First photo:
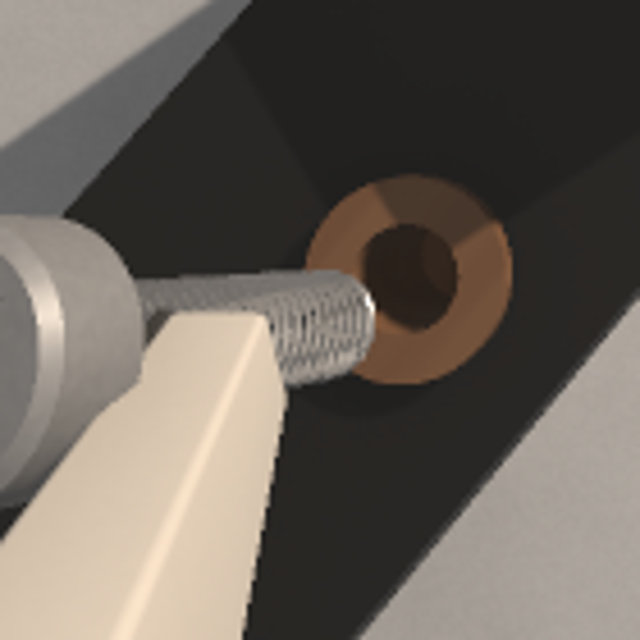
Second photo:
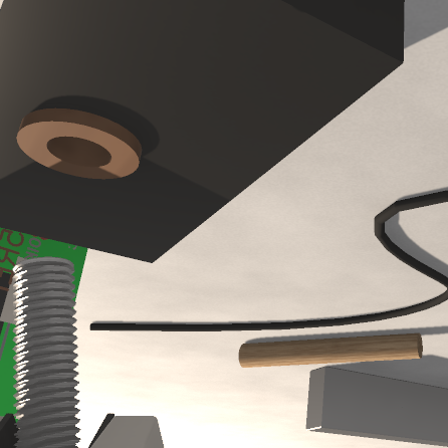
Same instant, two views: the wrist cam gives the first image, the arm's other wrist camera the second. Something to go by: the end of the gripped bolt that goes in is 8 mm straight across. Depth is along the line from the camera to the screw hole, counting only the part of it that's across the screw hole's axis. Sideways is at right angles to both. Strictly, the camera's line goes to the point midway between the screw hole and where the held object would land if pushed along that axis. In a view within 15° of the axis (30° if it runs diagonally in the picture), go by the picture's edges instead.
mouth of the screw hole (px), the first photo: (404, 279)
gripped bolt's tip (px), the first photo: (330, 324)
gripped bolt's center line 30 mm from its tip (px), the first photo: (33, 356)
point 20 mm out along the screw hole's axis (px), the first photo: (323, 314)
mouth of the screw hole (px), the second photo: (79, 152)
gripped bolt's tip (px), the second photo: (44, 265)
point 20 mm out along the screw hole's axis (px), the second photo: (48, 269)
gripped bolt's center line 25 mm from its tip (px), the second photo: (48, 442)
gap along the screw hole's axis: 19.7 mm
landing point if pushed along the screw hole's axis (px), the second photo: (75, 149)
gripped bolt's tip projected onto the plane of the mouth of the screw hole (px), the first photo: (408, 288)

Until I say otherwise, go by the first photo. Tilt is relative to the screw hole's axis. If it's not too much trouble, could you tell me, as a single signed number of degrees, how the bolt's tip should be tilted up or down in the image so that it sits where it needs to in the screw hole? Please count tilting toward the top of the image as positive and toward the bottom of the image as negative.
+10°

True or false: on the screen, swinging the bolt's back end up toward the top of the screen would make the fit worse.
True

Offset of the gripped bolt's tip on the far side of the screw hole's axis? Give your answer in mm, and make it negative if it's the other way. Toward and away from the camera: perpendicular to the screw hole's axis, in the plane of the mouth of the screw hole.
-0.1

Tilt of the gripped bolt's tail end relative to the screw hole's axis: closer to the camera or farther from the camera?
farther
